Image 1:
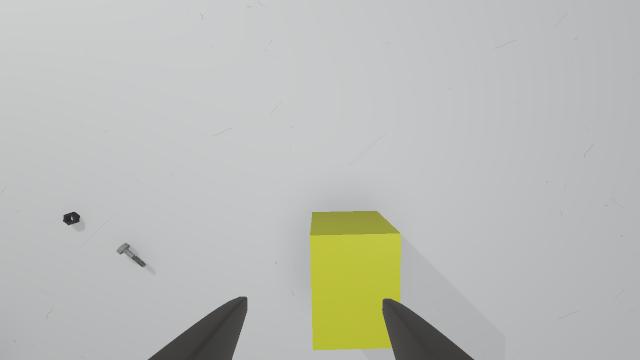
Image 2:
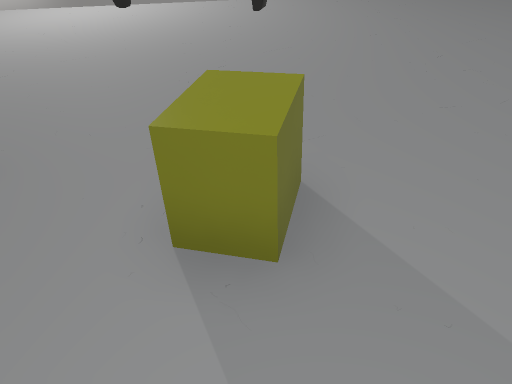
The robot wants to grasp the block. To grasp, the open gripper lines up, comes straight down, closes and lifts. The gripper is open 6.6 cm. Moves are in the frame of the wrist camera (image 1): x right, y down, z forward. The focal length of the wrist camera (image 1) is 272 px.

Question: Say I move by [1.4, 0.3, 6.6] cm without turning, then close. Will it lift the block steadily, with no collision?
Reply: No.

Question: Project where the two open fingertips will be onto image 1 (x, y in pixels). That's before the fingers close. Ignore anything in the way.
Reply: [290, 266] and [380, 267]
